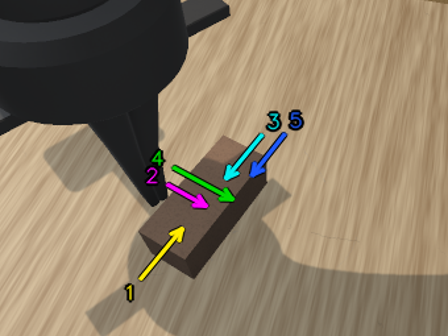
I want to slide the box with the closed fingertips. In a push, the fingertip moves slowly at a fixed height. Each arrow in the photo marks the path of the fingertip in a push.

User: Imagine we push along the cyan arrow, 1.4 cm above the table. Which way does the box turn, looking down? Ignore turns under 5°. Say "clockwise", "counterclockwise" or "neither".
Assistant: neither
